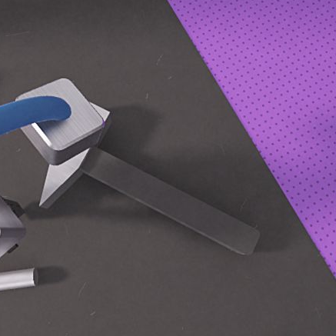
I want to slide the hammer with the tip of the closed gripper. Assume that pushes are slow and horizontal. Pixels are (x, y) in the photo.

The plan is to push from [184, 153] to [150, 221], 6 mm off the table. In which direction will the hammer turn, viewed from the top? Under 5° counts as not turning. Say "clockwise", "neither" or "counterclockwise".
clockwise
